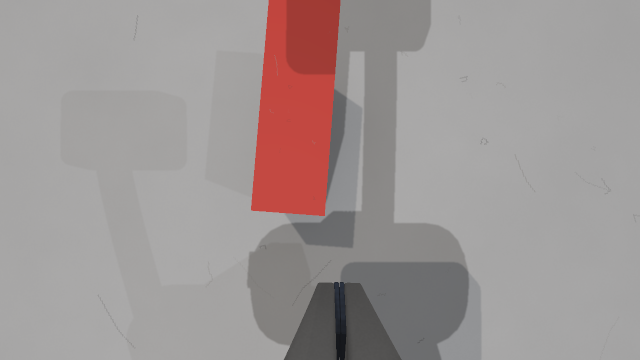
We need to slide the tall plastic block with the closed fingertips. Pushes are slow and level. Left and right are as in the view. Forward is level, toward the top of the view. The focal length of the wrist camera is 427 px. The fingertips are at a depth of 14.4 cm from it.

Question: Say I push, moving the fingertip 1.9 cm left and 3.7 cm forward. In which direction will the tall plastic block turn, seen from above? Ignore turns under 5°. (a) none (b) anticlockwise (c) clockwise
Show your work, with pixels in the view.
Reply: The push goes from (338, 296) to (283, 185).
In the view, it goes mostly up.
The center of mass is at (303, 131). Projected to the push's height, it's at (302, 127).
The push's line passes left of the center of mass.
Pushing up, left of the center of mass, turns it clockwise.
Answer: c

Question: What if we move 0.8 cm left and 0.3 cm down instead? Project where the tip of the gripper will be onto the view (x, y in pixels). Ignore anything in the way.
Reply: (315, 294)

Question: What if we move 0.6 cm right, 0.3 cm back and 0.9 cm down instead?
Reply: (354, 300)
